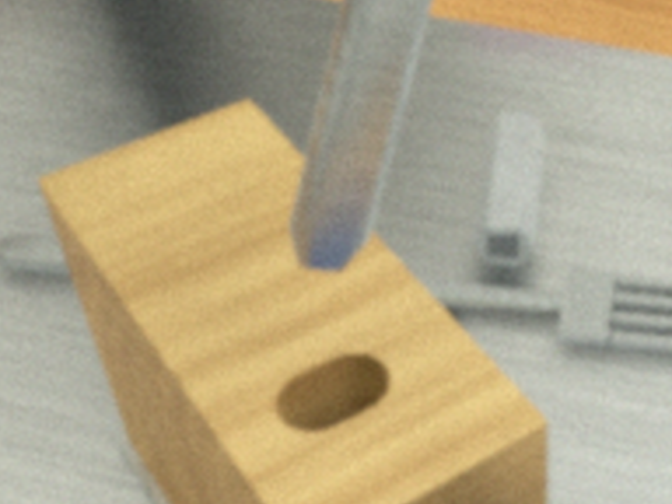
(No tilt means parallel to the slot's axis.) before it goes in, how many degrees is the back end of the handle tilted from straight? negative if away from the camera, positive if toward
-20°
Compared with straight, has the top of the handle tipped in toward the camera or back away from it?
It has tipped 20 degrees back away from the camera.
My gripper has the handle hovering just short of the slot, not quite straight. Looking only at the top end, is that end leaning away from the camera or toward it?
Away from the camera.
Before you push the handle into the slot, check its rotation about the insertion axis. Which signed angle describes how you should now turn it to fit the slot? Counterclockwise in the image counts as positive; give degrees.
+12°
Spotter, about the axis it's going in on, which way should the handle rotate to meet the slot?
Counterclockwise
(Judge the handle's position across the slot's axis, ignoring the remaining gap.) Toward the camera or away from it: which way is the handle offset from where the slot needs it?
Toward
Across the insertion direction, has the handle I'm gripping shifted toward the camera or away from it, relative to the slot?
It has shifted toward the camera.
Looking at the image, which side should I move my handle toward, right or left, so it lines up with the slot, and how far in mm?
Left, 0.9 mm
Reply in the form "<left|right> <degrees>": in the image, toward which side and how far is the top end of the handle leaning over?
right 21
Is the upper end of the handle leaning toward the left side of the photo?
No
